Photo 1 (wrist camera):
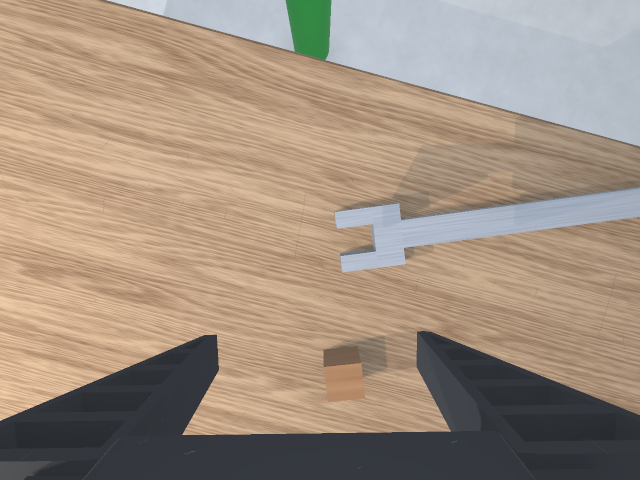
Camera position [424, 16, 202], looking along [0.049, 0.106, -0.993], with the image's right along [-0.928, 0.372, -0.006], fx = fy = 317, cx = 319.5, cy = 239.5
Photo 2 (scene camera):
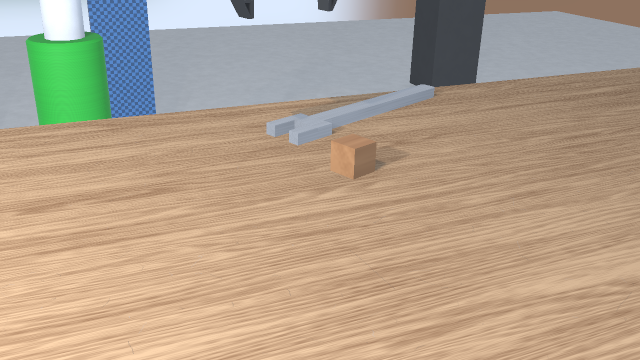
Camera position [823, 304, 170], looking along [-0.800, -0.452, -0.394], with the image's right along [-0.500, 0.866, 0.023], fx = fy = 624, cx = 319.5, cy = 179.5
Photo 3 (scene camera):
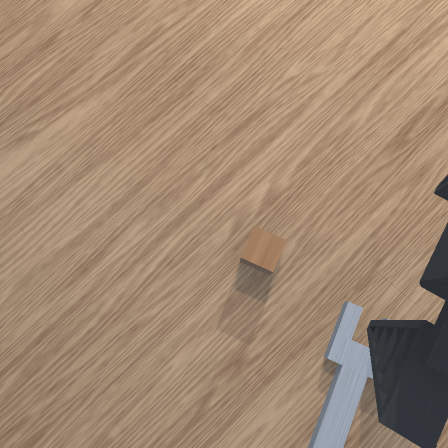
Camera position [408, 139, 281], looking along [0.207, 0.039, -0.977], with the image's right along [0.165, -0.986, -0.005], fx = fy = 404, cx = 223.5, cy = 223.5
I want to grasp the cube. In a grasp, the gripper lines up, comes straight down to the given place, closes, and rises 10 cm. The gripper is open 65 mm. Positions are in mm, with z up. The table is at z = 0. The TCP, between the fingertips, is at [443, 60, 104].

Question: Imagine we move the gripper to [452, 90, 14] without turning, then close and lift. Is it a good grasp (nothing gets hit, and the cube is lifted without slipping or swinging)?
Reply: No.

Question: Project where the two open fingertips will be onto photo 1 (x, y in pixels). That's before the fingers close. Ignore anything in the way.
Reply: [271, 332] and [376, 330]

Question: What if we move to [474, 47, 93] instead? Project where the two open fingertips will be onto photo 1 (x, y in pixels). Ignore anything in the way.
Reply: [132, 338] and [313, 334]

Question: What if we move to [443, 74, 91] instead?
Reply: [244, 371] and [420, 369]
